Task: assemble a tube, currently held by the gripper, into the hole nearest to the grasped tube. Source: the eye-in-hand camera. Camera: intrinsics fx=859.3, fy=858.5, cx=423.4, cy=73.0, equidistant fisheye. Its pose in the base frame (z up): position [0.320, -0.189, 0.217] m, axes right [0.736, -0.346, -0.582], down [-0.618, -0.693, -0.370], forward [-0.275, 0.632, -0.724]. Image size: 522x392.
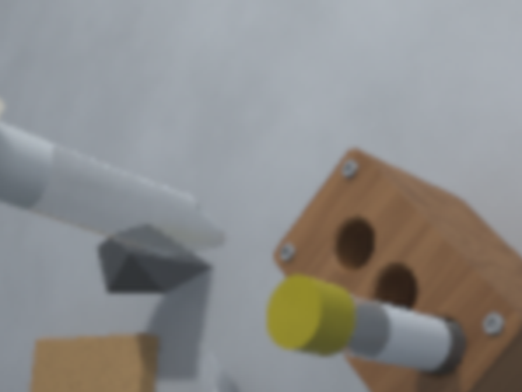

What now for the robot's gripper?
It's lined up and straight, so push it straight in.
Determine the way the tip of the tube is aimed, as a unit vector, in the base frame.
[0.00, 0.00, -1.00]
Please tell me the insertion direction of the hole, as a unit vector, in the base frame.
[0.00, 0.00, -1.00]
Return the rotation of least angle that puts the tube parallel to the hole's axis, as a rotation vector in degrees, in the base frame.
[0, 0, 0]
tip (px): x=220, y=239
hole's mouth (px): x=393, y=293
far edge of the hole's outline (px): x=372, y=287
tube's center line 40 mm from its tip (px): x=52, y=181
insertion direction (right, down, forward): [0.58, 0.37, 0.72]
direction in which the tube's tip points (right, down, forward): [0.58, 0.37, 0.73]
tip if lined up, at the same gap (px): x=220, y=239
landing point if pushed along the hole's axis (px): x=393, y=292
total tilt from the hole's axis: 0.1°
